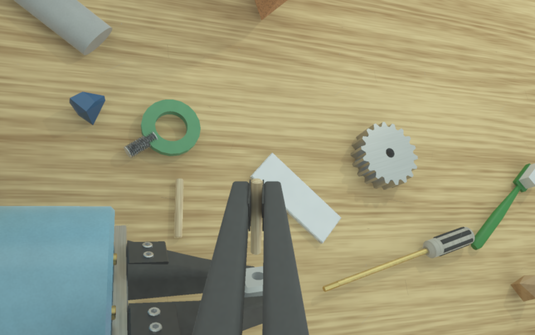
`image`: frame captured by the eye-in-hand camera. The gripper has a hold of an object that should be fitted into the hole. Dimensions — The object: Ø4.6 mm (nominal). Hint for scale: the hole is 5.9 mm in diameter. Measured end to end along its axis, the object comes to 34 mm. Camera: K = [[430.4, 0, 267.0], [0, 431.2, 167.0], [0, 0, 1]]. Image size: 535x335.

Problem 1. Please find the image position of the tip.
(255, 252)
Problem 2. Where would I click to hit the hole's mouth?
(258, 275)
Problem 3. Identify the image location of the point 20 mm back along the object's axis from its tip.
(256, 211)
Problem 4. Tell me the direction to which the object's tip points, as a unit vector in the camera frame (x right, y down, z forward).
[-0.02, 0.92, 0.39]
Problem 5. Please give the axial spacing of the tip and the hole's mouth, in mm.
9.7 mm
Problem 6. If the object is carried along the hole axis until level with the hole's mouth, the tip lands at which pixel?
(254, 271)
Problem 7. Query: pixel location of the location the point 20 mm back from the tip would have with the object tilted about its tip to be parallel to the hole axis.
(258, 211)
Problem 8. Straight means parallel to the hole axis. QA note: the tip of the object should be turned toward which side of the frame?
Left
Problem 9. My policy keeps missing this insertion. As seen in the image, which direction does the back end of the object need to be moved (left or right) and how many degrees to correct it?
Right, 2 degrees
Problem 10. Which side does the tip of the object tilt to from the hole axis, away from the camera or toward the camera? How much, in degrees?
Away, 1 deg
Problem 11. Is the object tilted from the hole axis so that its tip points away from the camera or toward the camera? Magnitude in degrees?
Away, 1 deg
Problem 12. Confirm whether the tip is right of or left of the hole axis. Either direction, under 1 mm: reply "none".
Left
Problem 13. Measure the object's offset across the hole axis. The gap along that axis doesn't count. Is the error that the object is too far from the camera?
Yes
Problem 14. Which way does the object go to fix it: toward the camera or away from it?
Toward the camera, 3.1 mm.
